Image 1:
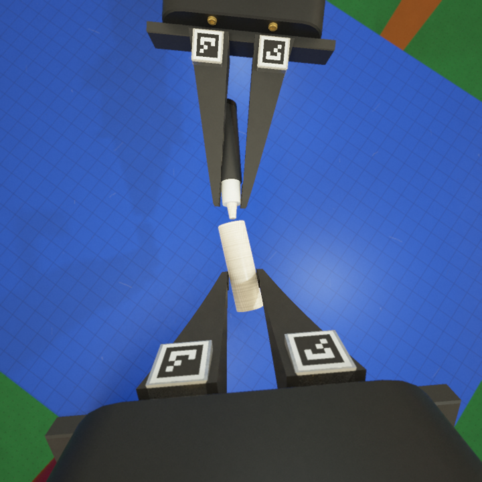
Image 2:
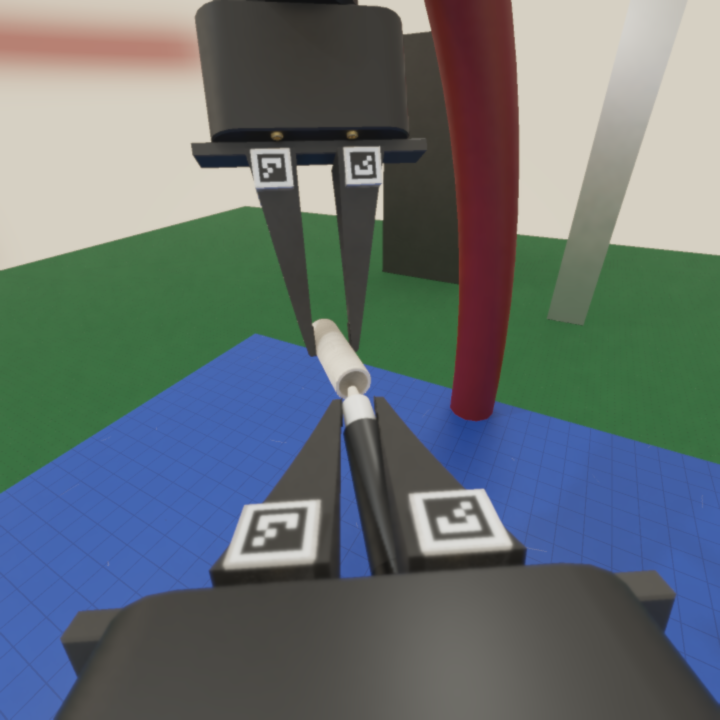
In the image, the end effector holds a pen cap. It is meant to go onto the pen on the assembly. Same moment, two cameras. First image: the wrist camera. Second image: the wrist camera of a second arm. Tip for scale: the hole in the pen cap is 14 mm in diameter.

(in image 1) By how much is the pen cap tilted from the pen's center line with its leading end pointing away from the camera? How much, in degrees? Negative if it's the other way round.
-7
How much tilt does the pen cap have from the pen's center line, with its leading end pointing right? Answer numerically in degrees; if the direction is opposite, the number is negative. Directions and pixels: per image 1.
-9
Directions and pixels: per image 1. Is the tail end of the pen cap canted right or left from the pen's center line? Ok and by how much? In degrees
Right, 9°
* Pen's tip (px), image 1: (232, 218)
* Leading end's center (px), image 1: (231, 223)
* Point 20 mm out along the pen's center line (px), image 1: (234, 248)
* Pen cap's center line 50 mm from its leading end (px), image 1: (248, 300)
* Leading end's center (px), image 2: (353, 384)
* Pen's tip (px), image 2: (352, 389)
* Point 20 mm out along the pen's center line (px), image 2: (345, 362)
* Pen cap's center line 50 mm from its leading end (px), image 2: (325, 336)
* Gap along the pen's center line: 3.6 mm
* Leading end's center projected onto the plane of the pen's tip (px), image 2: (354, 389)
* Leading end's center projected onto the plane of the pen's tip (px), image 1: (230, 218)
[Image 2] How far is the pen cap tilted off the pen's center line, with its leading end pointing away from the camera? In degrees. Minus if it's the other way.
-5
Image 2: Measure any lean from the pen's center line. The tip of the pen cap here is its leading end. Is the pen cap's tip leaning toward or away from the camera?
It's leaning toward the camera.
